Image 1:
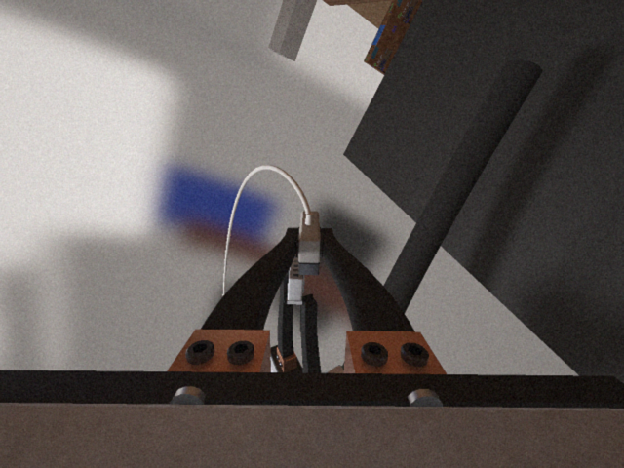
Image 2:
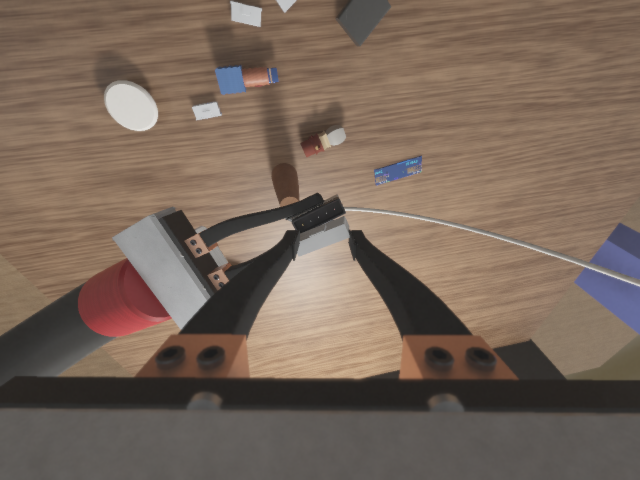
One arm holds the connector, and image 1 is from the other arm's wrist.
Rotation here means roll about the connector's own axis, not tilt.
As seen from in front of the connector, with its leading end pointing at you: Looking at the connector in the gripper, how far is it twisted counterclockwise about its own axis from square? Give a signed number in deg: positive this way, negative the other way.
-25
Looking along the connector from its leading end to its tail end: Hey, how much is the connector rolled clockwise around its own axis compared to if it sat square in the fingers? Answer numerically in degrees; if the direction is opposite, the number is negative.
+25
